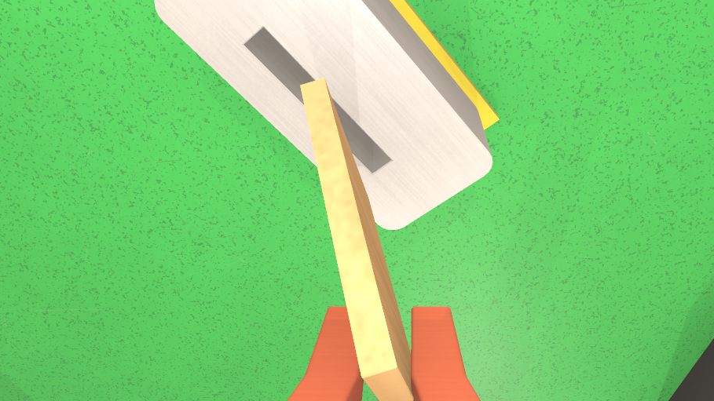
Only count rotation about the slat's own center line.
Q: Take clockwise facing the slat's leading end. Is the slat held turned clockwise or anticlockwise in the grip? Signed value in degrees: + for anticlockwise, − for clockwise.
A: -7

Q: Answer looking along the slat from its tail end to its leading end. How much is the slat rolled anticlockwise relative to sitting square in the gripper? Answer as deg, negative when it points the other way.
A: 7

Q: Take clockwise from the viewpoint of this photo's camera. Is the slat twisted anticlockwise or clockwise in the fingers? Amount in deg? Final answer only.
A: anticlockwise, 7°

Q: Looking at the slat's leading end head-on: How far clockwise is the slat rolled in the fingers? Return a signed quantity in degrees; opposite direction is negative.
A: 7
